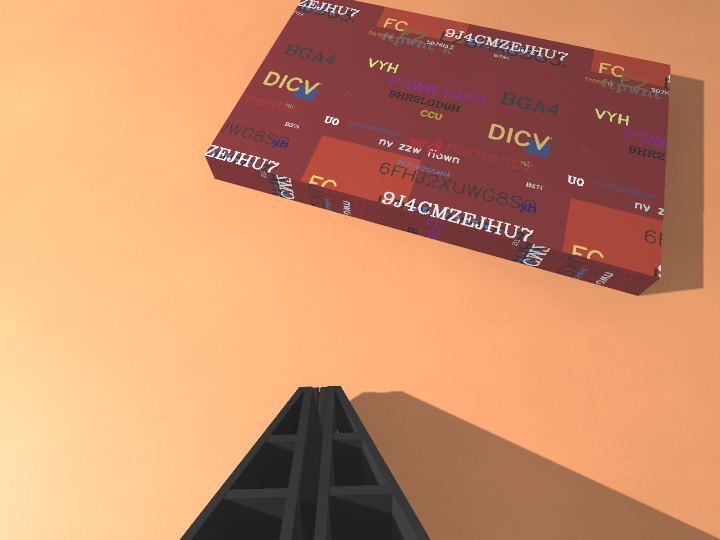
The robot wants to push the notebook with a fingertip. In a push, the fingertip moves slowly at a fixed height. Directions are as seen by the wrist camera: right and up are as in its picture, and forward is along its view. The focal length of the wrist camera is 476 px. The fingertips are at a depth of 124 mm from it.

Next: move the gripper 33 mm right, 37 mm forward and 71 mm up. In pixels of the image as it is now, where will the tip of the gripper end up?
[428, 164]

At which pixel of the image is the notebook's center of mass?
[447, 120]

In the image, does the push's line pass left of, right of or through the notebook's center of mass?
Through it

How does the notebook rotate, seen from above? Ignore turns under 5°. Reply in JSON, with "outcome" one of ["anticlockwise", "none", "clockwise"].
{"outcome": "none"}

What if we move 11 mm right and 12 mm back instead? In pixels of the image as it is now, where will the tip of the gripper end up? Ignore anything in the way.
[365, 421]
